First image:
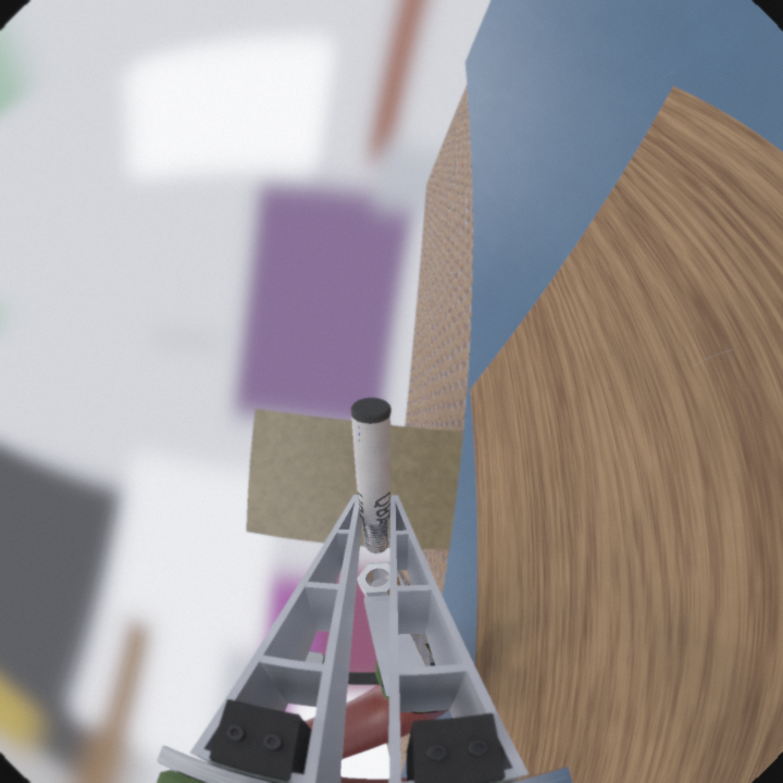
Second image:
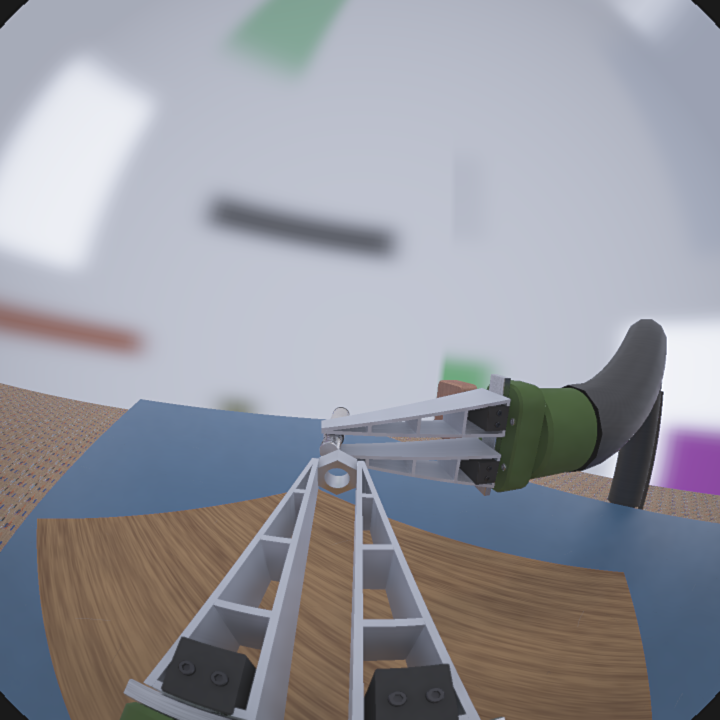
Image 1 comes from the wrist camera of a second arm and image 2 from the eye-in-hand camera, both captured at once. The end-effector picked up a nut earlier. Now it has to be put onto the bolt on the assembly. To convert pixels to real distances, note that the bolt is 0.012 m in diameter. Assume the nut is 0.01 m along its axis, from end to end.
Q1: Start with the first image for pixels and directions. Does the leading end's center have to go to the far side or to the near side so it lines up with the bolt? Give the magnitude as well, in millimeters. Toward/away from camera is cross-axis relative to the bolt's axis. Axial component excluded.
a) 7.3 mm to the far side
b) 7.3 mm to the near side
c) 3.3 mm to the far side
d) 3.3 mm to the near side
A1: a
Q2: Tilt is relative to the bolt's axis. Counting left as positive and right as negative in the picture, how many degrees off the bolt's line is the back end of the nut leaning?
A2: -9°
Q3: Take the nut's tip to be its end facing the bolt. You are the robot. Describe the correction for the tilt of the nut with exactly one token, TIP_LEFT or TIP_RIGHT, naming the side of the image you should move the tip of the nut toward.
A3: TIP_RIGHT
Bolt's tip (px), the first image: (376, 545)
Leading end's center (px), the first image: (377, 577)
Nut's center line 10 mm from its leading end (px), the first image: (380, 587)
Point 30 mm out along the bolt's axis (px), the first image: (378, 575)
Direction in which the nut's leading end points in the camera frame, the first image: [-0.16, -0.91, -0.39]
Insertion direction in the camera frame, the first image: [0.00, -0.90, -0.44]
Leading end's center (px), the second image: (338, 466)
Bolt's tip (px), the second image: (329, 451)
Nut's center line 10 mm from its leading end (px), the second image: (337, 478)
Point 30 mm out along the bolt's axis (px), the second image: (321, 474)
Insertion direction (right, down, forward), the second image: [0.03, -0.10, 0.99]
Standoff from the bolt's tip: 19.8 mm
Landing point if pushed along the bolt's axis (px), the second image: (341, 452)
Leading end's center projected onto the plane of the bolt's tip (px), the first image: (375, 556)
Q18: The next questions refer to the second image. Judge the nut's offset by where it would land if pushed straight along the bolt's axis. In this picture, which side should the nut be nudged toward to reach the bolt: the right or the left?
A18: It should be nudged toward the left.
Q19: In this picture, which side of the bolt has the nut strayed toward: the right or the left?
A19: It has strayed toward the right.
